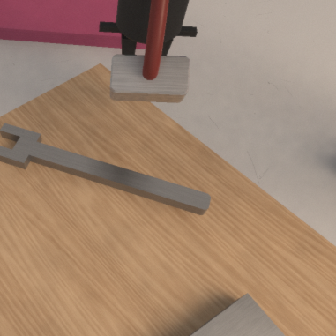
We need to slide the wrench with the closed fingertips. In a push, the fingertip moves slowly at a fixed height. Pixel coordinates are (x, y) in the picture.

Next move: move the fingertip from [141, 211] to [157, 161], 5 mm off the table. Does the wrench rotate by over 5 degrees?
Yes
